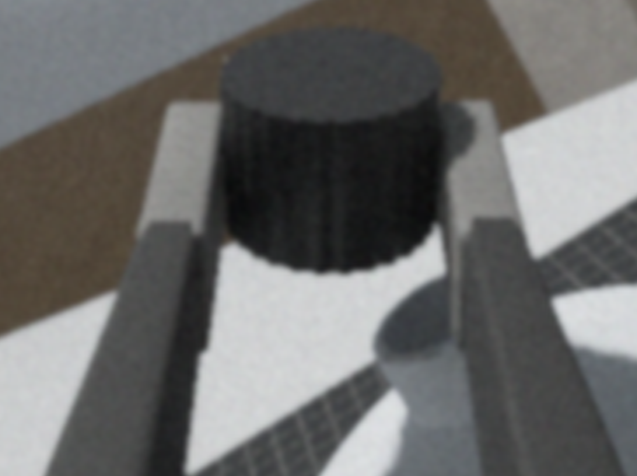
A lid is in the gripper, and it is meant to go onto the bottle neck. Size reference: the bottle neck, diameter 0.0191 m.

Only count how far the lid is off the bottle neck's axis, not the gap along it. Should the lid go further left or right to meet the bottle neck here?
right
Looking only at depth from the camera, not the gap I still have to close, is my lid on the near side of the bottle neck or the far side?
It's on the far side.
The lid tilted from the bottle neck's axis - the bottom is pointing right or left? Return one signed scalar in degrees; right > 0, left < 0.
-26.0
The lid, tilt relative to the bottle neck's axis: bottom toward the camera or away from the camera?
Away
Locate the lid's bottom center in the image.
(331, 215)
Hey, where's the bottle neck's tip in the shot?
(439, 309)
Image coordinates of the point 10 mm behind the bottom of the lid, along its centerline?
(330, 140)
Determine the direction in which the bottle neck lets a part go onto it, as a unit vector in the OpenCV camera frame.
[0.48, 0.85, 0.20]
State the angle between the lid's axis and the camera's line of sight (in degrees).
58.4°
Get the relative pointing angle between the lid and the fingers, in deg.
90.0°
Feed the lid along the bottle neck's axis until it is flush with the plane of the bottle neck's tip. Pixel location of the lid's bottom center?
(398, 327)
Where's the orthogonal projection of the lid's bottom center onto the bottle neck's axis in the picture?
(373, 196)
